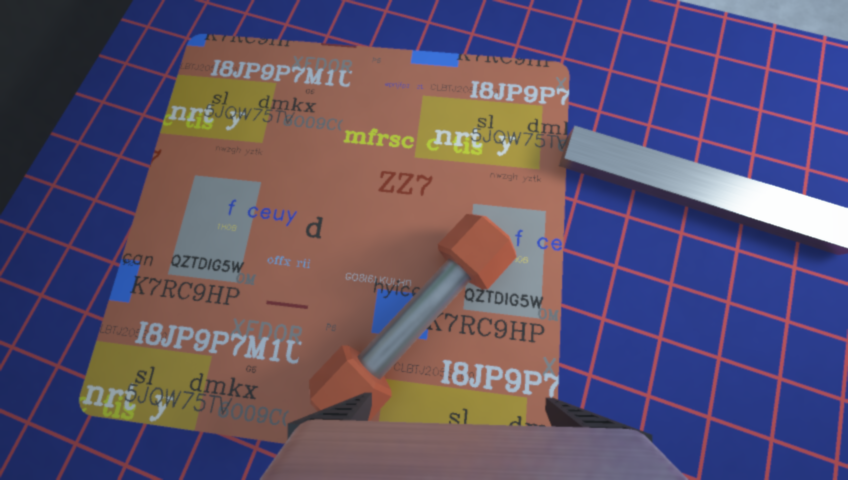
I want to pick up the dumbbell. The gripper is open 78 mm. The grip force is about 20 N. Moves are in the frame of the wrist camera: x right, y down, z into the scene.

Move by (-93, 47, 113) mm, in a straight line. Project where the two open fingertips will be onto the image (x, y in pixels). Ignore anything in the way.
(271, 397) and (372, 399)

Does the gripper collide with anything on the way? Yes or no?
Yes

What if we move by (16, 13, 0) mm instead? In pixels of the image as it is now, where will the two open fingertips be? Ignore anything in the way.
(407, 427) and (581, 432)

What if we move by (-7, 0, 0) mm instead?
(357, 398) and (530, 403)

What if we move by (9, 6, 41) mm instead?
(398, 379) and (537, 382)

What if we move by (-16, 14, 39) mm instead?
(353, 394) and (494, 398)

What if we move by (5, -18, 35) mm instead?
(389, 339) and (533, 342)

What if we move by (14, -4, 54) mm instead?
(407, 354) and (538, 357)
